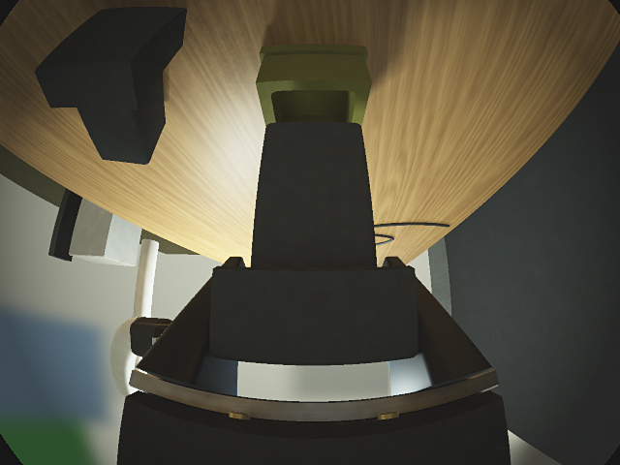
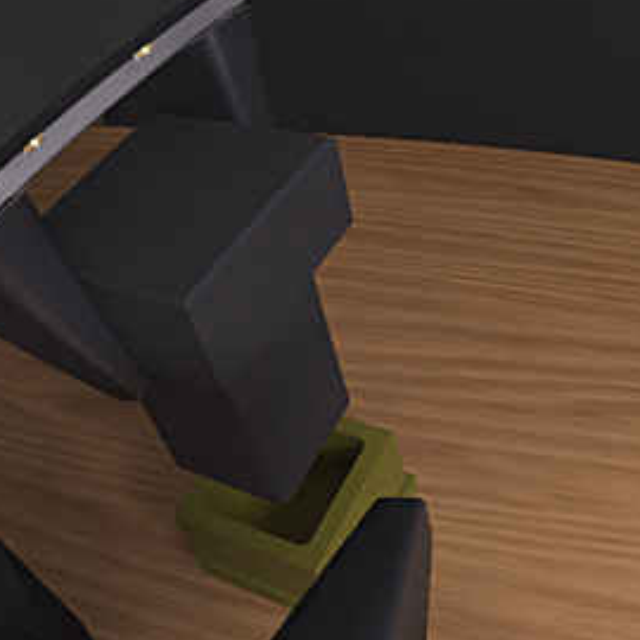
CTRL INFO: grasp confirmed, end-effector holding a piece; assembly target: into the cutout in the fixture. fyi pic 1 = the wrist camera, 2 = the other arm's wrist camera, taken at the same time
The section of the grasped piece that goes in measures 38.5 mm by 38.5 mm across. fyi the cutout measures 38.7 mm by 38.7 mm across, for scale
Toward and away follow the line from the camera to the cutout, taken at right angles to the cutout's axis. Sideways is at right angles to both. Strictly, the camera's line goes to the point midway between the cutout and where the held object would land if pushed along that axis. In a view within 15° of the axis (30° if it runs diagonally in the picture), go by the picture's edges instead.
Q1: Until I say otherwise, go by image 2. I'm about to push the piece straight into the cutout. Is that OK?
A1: Yes. It's lined up and straight, so push it straight in.
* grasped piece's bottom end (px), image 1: (313, 151)
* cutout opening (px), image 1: (313, 119)
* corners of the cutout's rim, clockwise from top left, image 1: (270, 91), (357, 91), (347, 144), (279, 144)
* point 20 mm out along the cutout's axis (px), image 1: (313, 150)
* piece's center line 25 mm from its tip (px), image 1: (313, 200)
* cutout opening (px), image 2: (281, 473)
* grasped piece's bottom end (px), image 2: (262, 430)
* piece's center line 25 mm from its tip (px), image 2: (235, 370)
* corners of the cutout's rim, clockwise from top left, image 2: (261, 406), (368, 440), (306, 548), (196, 505)
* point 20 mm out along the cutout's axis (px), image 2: (263, 432)
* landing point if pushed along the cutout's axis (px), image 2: (281, 473)
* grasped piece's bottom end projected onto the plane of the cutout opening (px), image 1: (313, 119)
